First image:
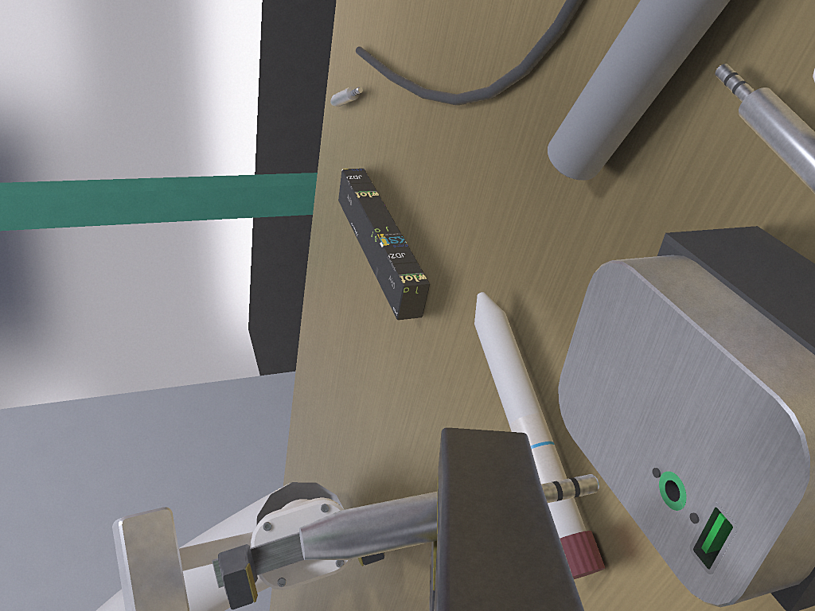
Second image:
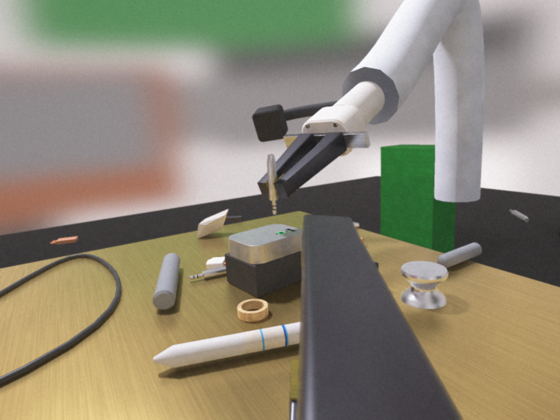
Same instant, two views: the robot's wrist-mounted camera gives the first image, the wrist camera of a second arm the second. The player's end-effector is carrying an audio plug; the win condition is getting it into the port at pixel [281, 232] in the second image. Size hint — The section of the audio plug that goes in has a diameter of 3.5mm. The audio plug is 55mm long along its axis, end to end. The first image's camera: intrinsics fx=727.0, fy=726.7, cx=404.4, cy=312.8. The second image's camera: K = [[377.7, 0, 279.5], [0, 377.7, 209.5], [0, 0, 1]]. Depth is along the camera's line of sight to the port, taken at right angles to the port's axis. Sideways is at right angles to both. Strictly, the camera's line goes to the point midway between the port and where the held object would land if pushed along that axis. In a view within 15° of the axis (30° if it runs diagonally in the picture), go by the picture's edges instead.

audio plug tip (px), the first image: (595,483)
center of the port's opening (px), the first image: (672,490)
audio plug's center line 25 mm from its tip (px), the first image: (470,509)
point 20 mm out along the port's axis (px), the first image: (585,510)
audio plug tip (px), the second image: (274,214)
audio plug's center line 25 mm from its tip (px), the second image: (273,187)
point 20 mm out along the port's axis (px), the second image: (279,211)
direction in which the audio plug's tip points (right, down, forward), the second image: [0.06, 0.95, 0.31]
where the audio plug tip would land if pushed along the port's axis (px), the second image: (276,232)
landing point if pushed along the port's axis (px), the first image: (672,466)
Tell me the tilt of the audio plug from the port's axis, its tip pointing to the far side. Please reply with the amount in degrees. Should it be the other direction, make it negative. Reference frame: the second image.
5
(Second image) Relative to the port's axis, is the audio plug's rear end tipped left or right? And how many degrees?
0°
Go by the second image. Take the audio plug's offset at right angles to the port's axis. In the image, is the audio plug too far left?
Yes
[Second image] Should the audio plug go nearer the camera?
Yes
